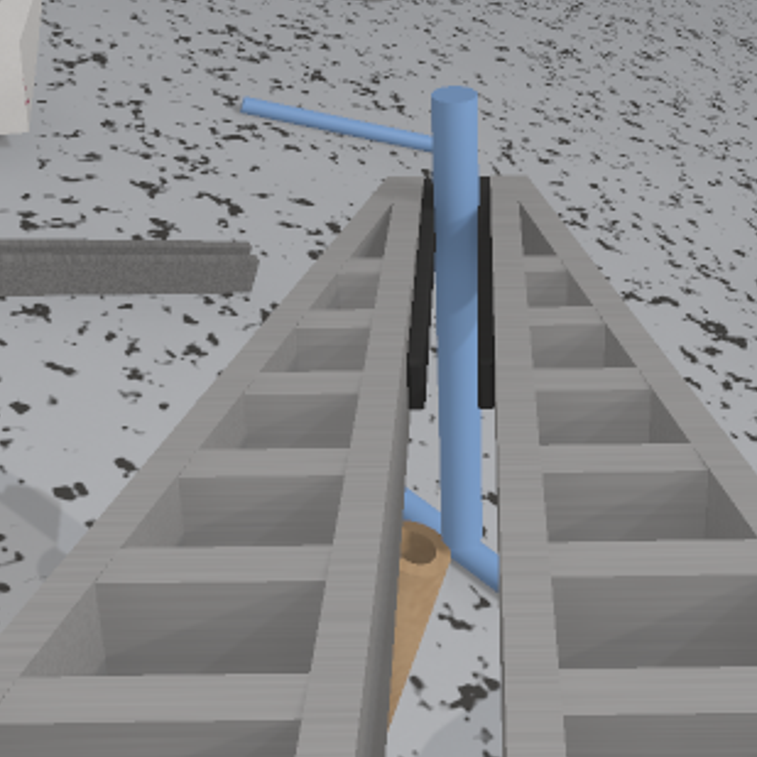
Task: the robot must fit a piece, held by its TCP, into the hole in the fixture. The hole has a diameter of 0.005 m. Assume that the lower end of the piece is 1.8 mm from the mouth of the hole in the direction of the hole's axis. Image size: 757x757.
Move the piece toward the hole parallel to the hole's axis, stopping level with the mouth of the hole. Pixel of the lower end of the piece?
(457, 547)
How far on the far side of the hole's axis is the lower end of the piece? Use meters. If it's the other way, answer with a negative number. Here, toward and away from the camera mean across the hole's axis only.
0.0027
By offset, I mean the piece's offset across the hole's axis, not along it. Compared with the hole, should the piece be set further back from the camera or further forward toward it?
Further forward
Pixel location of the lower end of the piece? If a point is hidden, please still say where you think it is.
(461, 535)
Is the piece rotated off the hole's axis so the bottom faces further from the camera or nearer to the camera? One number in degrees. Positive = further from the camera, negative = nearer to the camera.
4.1
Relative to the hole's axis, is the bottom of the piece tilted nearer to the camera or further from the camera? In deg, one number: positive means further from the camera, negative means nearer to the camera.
4.1
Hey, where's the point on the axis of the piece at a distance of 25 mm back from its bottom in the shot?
(458, 349)
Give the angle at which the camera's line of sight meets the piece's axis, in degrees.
49.2
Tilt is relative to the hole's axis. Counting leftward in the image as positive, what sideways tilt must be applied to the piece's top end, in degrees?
-17.1°
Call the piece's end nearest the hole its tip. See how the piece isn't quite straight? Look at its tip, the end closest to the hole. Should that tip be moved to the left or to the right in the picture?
Left
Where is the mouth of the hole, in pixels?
(415, 547)
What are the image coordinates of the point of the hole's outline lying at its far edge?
(420, 534)
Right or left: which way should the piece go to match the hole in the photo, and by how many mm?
Left, 4.5 mm
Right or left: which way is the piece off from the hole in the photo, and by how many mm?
Right, 4.5 mm
